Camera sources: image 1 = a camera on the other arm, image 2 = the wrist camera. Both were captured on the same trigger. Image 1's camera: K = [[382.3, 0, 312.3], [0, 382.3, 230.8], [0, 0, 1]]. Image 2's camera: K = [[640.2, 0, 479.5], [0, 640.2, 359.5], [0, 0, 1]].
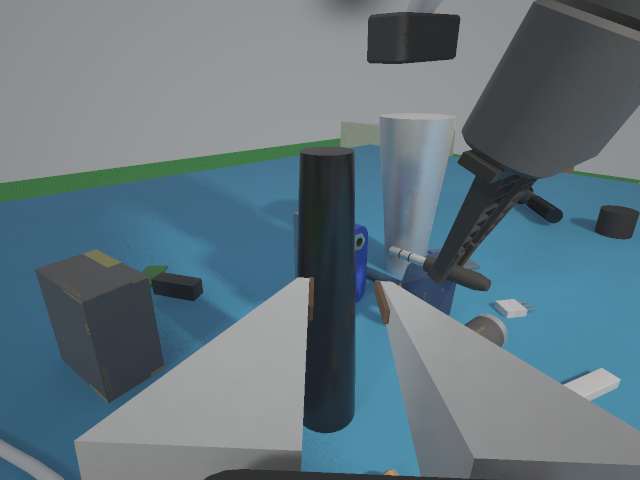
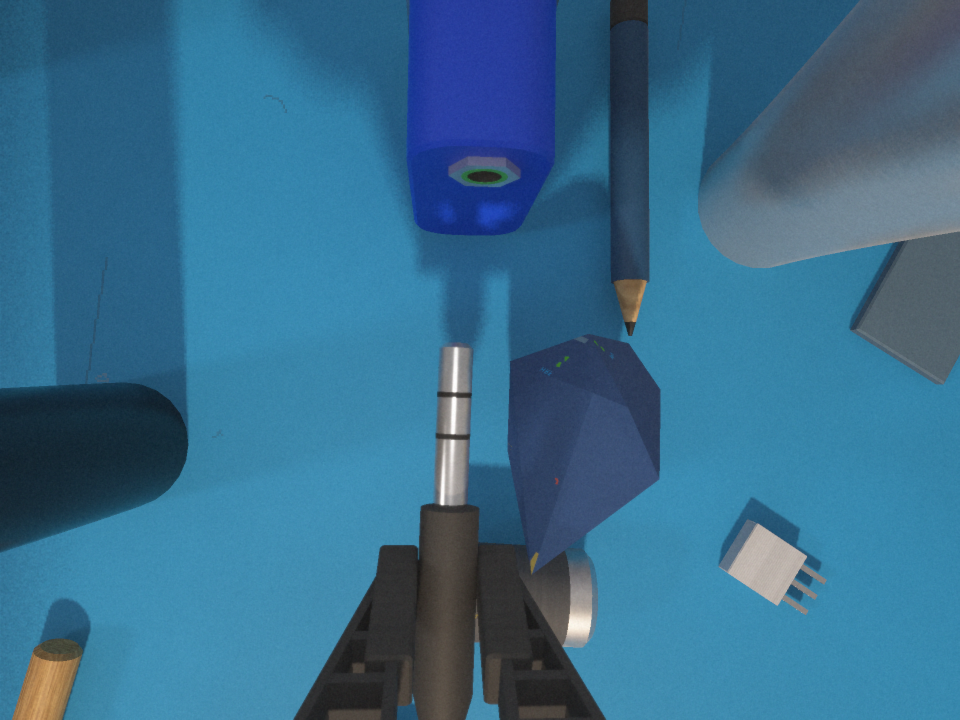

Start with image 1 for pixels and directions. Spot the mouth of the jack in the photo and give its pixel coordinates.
x=359, y=242
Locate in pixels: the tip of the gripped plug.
x=390, y=250
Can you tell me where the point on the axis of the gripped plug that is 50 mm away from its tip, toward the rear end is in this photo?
x=456, y=274
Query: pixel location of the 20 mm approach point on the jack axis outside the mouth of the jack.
x=379, y=250
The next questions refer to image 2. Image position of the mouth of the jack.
x=484, y=176
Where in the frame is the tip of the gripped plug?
x=456, y=343
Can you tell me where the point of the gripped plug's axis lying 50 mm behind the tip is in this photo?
x=445, y=619
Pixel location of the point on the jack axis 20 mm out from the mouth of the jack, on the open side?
x=482, y=277
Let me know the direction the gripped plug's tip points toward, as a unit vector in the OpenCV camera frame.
[0.04, -1.00, 0.06]
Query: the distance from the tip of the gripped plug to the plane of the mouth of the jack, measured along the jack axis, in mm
33.4 mm
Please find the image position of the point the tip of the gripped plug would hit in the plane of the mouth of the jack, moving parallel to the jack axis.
x=459, y=165
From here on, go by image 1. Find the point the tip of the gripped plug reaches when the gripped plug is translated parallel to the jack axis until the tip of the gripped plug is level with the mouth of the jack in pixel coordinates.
x=355, y=237
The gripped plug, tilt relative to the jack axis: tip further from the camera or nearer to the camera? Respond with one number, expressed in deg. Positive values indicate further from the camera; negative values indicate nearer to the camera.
1.5
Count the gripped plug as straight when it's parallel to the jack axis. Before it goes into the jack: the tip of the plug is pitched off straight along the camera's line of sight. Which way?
Away from the lens
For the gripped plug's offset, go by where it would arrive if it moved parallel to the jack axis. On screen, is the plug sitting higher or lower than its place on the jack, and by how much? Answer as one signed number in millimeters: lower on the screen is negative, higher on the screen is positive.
+2.7 mm
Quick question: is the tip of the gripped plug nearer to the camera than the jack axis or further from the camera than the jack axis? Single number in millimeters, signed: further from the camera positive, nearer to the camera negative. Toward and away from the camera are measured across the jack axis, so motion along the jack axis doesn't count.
-7.4
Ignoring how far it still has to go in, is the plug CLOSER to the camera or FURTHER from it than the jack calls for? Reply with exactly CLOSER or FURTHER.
CLOSER
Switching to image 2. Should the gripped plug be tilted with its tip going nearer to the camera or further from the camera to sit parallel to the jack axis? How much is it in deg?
nearer, 0.9°
